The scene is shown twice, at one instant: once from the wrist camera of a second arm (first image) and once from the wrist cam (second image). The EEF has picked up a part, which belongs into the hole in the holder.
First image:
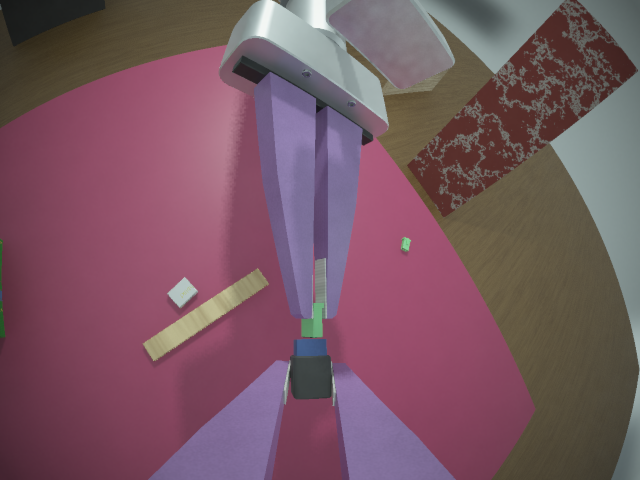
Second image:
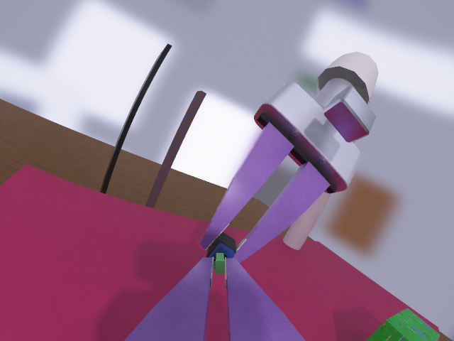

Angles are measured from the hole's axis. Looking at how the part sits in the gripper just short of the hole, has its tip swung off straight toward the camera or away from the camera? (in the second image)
Its tip has swung 5° away from the camera.

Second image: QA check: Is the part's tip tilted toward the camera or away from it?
The tip is tilted 5° away from the camera.

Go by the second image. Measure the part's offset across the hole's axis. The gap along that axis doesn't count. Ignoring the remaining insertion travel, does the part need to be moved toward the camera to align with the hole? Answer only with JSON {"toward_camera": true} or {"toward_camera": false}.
{"toward_camera": false}

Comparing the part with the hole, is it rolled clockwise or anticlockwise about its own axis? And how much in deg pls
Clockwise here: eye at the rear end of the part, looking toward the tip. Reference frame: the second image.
Anticlockwise, 33°

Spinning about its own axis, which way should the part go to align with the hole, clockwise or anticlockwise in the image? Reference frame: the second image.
It should go clockwise.

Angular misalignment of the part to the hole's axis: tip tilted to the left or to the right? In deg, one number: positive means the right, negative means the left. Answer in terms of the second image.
-3

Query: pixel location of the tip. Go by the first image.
(312, 337)

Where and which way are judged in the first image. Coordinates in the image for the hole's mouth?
(309, 339)

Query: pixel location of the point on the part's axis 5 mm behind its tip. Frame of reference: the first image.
(311, 325)

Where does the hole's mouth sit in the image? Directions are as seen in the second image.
(220, 259)

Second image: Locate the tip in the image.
(219, 258)

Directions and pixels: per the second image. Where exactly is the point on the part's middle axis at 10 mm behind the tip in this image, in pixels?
(220, 264)

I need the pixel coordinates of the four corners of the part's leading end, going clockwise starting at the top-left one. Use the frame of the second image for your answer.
(216, 252), (223, 252), (223, 263), (215, 263)

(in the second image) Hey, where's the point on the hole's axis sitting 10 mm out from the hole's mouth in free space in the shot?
(220, 266)

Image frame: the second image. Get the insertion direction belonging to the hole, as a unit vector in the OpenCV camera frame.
[0.01, -0.08, 1.00]

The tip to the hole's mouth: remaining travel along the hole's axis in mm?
0.9 mm

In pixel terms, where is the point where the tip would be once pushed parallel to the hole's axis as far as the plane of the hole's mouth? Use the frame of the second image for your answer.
(219, 257)

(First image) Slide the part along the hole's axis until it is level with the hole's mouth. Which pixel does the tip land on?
(312, 339)
